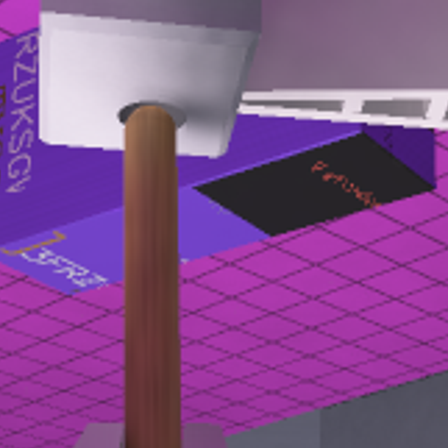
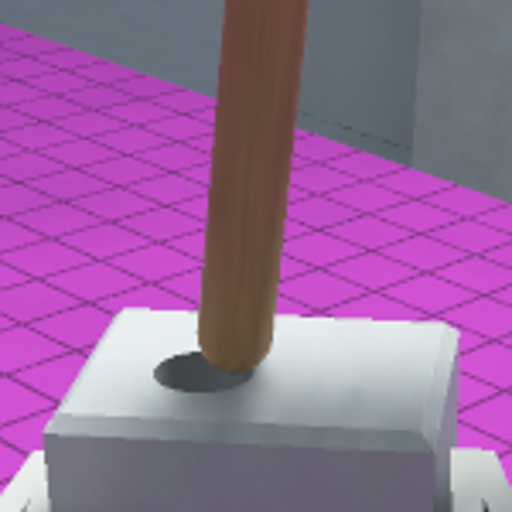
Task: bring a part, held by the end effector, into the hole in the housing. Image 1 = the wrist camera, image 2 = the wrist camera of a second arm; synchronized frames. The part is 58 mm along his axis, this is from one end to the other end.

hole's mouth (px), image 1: [152, 117]
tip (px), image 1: [150, 110]
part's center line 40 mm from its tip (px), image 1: [153, 420]
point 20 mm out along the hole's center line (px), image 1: [146, 273]
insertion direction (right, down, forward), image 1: [0.01, -0.97, 0.25]
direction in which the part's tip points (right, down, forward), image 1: [-0.04, -0.93, 0.37]
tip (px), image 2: [231, 368]
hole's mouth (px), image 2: [203, 371]
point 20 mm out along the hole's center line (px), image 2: [191, 138]
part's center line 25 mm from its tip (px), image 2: [259, 79]
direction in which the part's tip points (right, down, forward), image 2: [-0.15, 0.85, 0.50]
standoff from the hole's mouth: 0.2 mm
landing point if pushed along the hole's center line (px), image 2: [232, 370]
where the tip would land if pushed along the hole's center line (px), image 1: [150, 108]
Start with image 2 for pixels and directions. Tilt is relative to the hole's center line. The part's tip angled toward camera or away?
away
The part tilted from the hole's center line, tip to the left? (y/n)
yes
